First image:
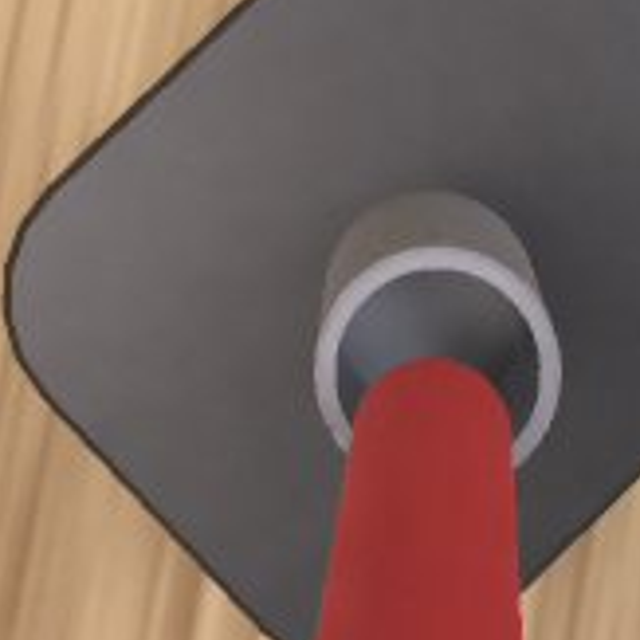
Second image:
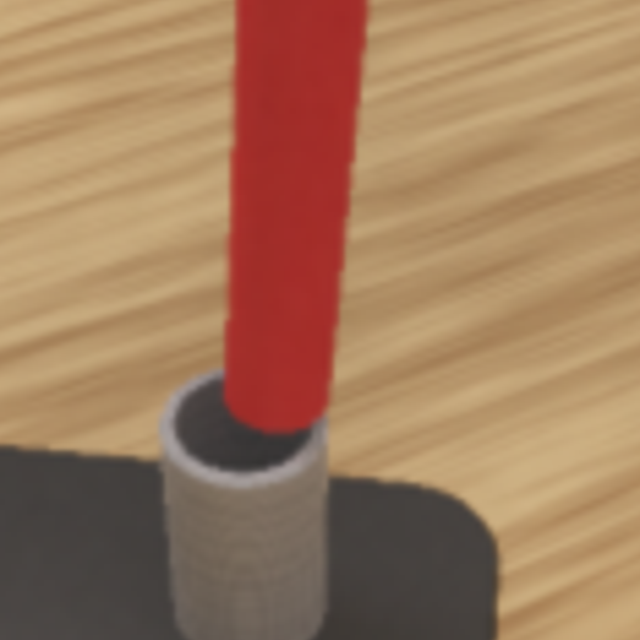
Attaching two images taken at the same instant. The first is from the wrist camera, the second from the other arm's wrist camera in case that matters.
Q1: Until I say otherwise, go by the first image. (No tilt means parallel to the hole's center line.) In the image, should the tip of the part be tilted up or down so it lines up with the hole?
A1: down

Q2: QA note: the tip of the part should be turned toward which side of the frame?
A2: Left

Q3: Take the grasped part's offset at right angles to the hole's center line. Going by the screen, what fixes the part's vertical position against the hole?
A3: Bring it higher
